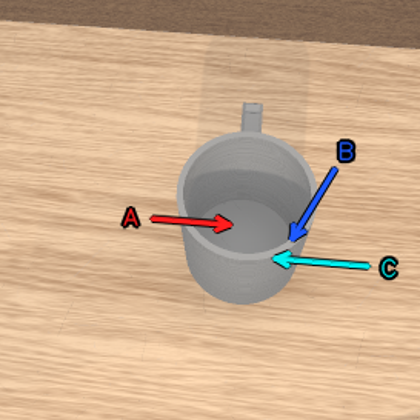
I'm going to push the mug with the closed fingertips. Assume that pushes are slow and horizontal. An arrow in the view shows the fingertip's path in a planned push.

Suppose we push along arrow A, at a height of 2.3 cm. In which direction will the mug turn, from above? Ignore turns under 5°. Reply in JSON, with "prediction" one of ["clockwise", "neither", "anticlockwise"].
{"prediction": "neither"}
